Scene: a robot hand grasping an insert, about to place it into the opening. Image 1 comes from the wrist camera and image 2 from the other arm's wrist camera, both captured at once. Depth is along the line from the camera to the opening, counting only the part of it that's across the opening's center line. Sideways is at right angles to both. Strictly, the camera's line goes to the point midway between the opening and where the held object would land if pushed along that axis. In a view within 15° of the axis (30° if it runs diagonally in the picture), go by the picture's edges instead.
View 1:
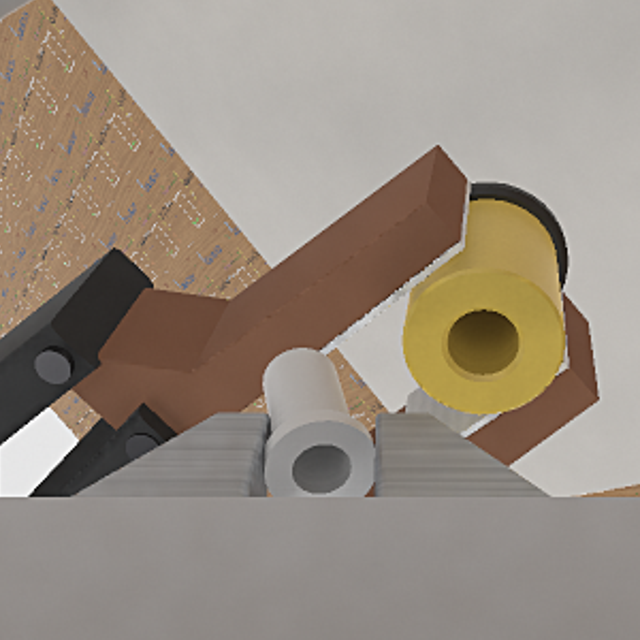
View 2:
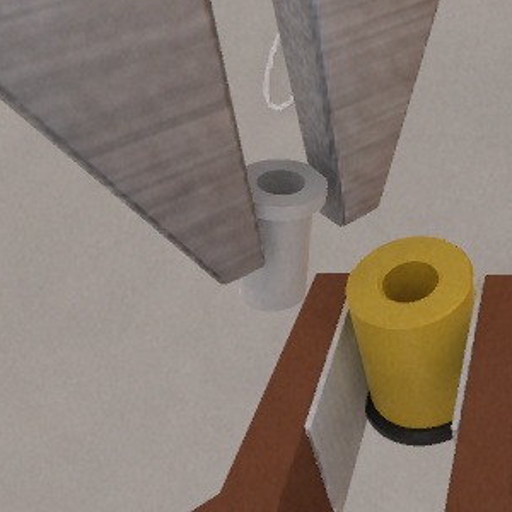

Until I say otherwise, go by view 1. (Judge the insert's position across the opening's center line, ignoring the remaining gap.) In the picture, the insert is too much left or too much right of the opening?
Too much left
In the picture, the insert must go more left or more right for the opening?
More right
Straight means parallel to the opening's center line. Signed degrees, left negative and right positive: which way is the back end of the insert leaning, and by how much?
+16°
